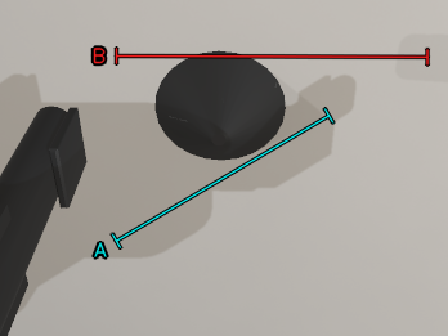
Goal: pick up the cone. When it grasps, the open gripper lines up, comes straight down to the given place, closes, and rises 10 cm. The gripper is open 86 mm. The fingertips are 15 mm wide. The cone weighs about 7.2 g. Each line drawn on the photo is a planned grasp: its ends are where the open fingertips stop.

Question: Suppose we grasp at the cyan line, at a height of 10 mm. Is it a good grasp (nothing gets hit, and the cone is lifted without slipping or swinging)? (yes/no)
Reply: no
